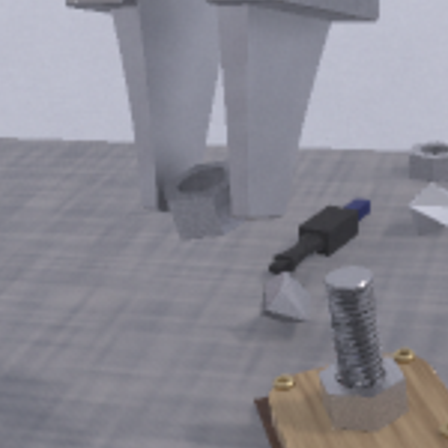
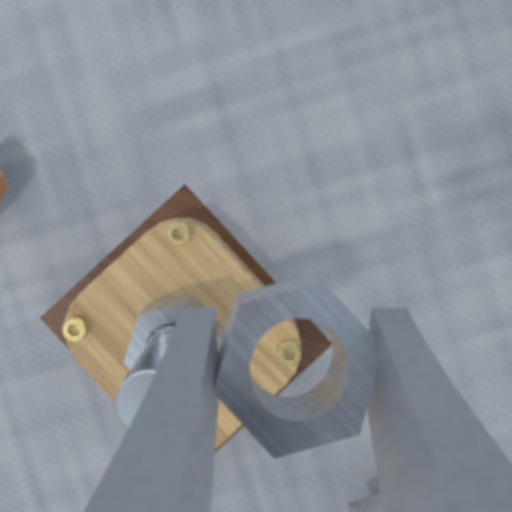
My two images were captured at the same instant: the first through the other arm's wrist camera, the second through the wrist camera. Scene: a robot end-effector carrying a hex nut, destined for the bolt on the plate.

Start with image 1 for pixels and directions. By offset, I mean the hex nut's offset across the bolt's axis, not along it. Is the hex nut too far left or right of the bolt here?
left
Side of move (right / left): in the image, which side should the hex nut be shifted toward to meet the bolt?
Right
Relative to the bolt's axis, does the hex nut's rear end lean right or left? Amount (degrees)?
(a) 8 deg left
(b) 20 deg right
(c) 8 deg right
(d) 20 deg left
a
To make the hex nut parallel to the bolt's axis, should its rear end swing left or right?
right
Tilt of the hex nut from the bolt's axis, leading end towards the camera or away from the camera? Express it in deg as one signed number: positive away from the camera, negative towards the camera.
2
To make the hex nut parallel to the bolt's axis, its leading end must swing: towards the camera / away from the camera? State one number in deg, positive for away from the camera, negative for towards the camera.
-2
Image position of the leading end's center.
[216, 218]
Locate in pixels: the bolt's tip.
[348, 276]
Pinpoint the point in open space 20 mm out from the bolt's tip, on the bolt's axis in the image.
[338, 199]
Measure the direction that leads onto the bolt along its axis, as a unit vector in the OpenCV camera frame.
[0.18, 0.89, 0.42]
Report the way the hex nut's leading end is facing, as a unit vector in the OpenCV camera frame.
[0.31, 0.85, 0.43]
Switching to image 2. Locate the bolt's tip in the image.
[148, 403]
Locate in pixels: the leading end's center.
[288, 351]
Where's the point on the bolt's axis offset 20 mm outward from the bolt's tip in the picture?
[120, 462]
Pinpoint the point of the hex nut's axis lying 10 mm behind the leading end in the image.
[299, 368]
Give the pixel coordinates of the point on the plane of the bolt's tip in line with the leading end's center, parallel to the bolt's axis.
[284, 313]
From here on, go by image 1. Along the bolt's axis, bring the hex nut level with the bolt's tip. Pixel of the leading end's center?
[230, 293]
